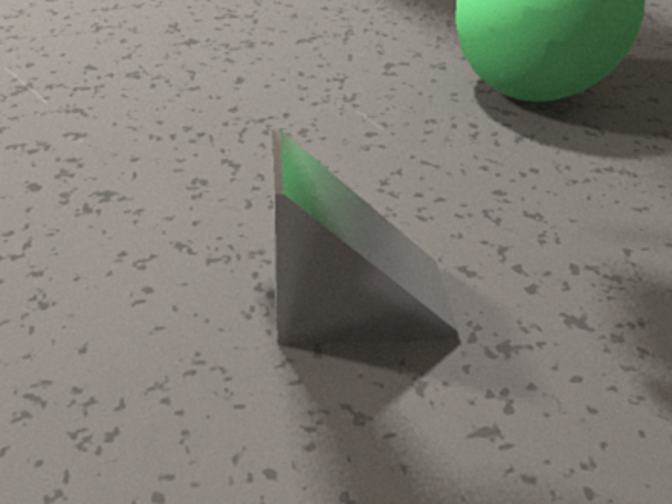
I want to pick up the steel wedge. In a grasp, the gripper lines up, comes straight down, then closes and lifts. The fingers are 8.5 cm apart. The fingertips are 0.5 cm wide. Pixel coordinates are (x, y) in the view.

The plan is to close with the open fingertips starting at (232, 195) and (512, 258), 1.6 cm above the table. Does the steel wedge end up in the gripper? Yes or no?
No
